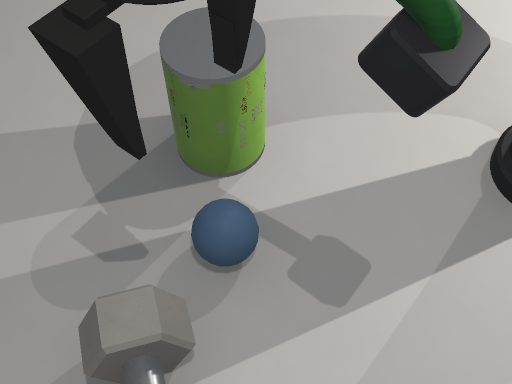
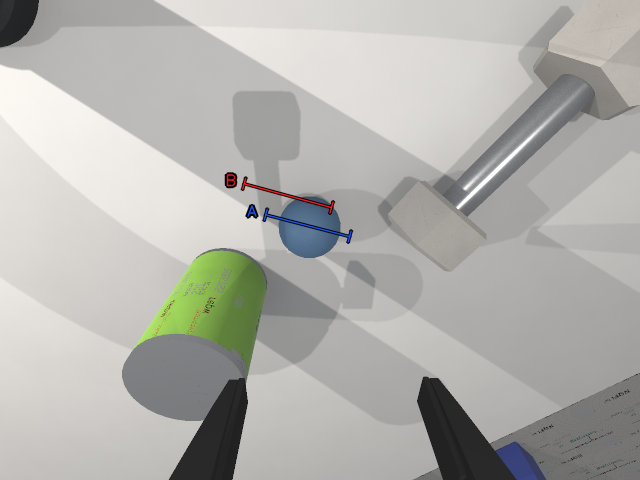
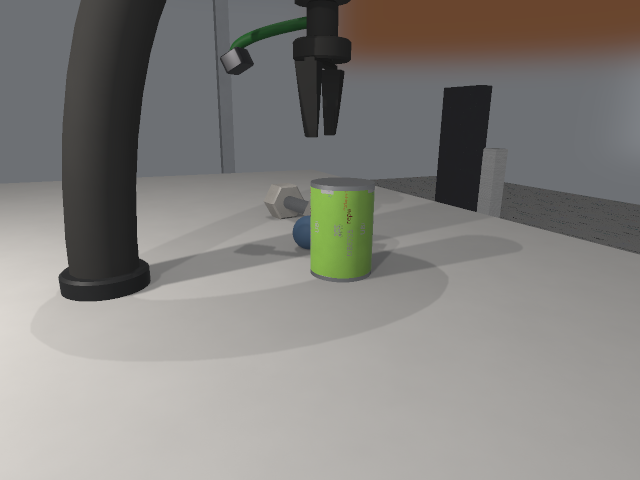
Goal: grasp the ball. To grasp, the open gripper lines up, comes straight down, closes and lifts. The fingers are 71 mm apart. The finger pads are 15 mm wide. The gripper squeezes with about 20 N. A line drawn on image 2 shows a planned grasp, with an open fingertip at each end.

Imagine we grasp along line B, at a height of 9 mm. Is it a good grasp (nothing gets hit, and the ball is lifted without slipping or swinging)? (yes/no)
no
